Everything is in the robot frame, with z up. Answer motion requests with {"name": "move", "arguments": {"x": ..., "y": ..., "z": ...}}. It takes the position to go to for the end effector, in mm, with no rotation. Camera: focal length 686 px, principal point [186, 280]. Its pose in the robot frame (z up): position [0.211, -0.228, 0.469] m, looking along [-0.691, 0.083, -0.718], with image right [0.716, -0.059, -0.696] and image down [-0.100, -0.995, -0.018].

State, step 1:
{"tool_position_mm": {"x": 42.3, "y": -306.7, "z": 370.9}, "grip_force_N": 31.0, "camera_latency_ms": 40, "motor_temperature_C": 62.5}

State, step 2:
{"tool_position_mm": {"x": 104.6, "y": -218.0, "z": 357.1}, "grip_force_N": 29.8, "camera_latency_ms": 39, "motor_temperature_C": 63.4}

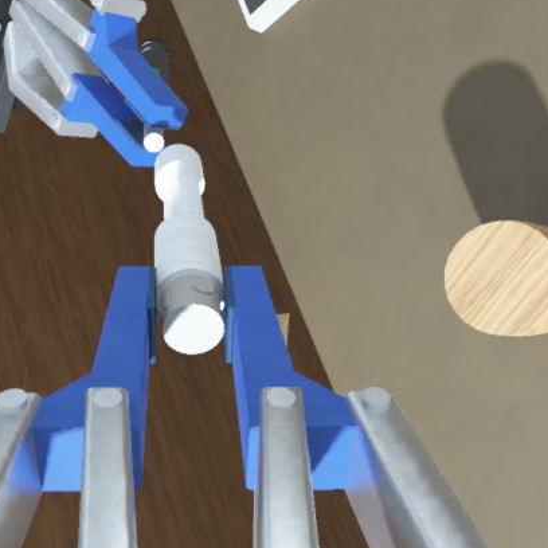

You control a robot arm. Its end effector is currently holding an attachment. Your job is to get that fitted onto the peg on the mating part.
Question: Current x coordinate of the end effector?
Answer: 104.6
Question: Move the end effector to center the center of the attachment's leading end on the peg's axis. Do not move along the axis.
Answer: {"name": "move", "arguments": {"x": 100.1, "y": -216.5, "z": 363.1}}
